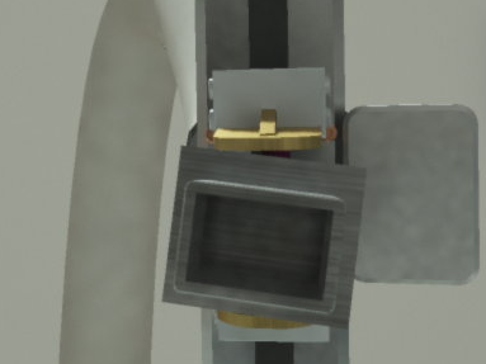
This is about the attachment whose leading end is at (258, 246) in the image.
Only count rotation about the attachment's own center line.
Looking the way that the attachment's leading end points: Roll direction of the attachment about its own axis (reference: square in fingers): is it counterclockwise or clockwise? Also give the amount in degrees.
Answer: counterclockwise, 8°

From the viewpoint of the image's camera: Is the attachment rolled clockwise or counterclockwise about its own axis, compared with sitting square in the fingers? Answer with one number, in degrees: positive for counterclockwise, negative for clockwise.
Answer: -8
